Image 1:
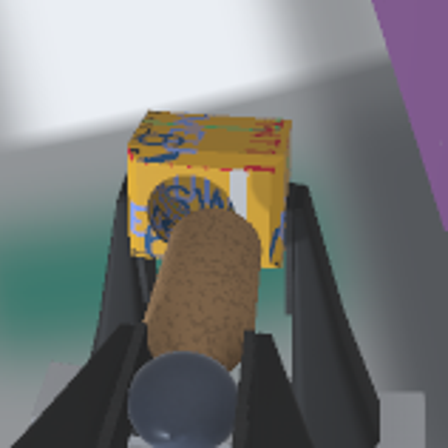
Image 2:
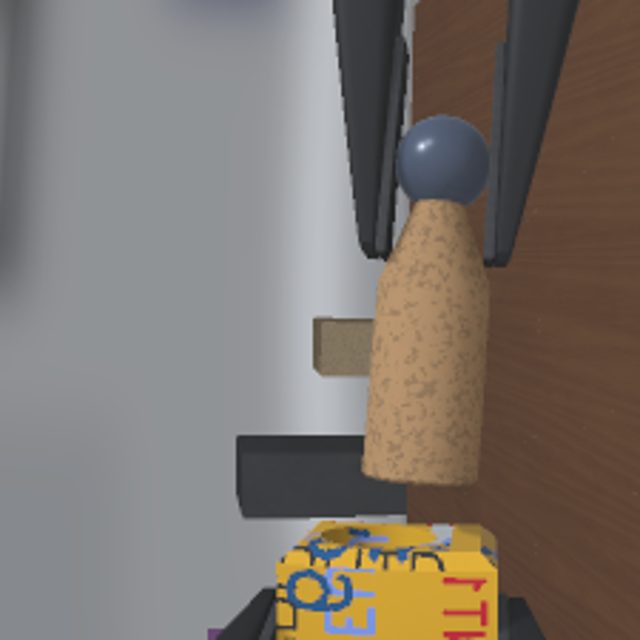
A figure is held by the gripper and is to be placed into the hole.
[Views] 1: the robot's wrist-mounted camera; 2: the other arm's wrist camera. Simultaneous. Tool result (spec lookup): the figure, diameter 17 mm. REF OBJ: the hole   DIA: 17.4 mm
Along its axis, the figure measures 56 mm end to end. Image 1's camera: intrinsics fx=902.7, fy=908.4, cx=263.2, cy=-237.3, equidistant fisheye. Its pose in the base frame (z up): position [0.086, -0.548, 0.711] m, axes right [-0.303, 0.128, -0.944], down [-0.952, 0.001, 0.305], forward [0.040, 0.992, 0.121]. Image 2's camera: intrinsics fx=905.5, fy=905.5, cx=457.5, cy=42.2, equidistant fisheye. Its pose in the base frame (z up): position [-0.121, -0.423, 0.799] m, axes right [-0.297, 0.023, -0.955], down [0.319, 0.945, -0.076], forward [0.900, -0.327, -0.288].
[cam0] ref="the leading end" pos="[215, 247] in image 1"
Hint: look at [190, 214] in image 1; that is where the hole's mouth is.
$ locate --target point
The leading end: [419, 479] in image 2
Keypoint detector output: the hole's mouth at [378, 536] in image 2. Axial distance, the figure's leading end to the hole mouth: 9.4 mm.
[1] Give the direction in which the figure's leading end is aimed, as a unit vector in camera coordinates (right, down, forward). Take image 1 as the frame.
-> [0.04, 0.05, 1.00]
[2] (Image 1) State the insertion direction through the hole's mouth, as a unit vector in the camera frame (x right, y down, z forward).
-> [0.10, 0.01, 1.00]
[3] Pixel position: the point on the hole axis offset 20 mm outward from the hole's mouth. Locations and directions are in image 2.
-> [379, 408]
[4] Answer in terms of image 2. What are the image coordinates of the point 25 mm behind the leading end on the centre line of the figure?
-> [431, 315]
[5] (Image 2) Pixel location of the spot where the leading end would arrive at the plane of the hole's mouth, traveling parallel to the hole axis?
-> [419, 539]
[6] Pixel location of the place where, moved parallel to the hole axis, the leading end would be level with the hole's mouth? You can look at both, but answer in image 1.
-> [222, 224]
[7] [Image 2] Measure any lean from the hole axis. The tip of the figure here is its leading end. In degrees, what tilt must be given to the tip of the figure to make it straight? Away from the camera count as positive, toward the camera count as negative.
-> +2.2°
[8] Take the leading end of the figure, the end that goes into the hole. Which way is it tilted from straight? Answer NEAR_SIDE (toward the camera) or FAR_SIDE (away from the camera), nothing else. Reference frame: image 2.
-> NEAR_SIDE
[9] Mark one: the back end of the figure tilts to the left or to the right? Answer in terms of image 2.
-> right
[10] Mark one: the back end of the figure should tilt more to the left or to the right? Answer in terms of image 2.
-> left
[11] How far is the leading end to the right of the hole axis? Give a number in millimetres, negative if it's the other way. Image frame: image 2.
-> +6
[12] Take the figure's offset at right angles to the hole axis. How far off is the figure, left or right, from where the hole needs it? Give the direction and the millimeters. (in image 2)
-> 6 mm right
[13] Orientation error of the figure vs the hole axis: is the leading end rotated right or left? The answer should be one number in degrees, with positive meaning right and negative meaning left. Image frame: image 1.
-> -2.6
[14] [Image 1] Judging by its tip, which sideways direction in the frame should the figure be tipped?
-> Right
